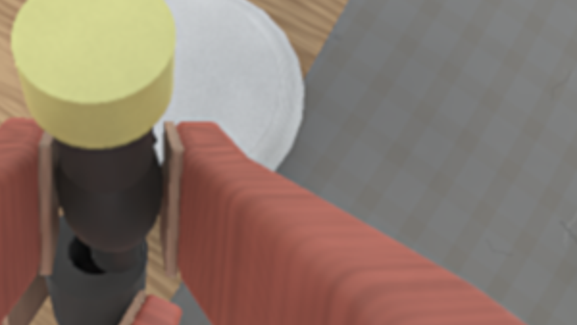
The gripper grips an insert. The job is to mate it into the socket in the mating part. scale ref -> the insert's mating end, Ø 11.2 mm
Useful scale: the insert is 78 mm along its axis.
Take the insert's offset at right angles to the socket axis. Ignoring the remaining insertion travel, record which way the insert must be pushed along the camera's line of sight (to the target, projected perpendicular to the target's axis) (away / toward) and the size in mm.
Away, 1.7 mm

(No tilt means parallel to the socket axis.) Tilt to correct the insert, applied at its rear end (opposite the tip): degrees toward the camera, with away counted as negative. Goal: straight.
-5.5°

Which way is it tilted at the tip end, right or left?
right

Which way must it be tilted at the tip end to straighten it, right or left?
left

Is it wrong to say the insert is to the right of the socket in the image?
No

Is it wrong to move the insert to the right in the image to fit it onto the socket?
Yes

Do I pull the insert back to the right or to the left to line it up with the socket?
left
